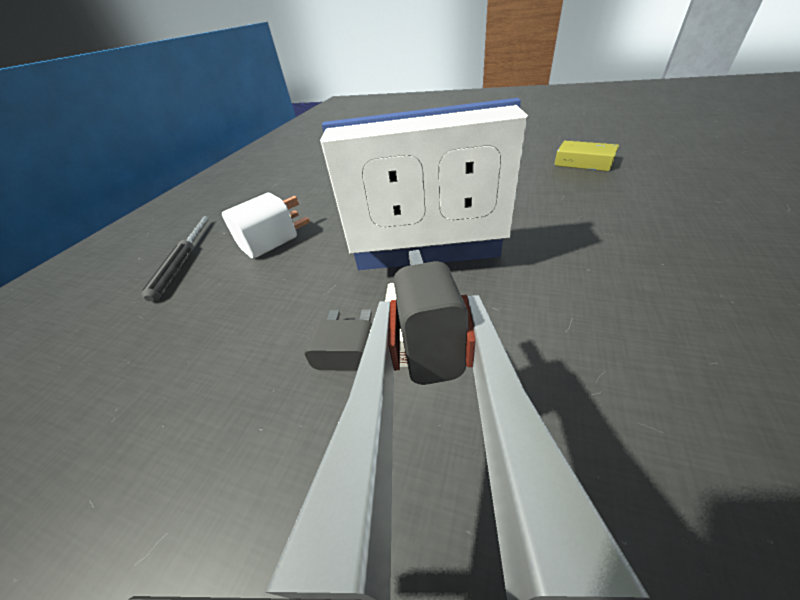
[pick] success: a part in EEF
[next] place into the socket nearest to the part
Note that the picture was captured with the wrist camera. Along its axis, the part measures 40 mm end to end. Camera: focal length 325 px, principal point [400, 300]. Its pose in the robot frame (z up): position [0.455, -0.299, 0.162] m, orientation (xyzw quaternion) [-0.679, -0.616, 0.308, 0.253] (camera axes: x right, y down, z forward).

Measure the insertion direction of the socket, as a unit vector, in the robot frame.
[-1.00, 0.04, 0.00]
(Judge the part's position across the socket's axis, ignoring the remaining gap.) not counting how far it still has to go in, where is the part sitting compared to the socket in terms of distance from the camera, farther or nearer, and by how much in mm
nearer, 1.3 mm
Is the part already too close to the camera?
Yes
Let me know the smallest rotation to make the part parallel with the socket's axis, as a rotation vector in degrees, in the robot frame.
[0, 3, -7]
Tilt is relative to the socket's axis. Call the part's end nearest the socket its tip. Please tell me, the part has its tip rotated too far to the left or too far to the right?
Too far to the left.
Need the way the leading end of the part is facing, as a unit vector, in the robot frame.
[-1.00, -0.09, -0.04]
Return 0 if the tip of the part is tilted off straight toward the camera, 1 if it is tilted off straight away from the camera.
1
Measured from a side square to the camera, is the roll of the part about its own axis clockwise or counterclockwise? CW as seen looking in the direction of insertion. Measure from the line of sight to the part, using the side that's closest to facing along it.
Clockwise
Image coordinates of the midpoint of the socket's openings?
[395, 194]
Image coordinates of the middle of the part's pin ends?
[416, 278]
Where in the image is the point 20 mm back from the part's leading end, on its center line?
[425, 309]
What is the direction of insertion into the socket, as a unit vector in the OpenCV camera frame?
[-0.01, -0.68, 0.73]
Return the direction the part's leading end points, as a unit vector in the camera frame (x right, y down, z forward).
[-0.13, -0.64, 0.76]
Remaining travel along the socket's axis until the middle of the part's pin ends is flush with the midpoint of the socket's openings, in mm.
83.8 mm
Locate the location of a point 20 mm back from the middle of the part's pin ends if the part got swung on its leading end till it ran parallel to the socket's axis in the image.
[419, 311]
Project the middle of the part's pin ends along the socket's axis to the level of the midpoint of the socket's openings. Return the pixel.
[409, 191]
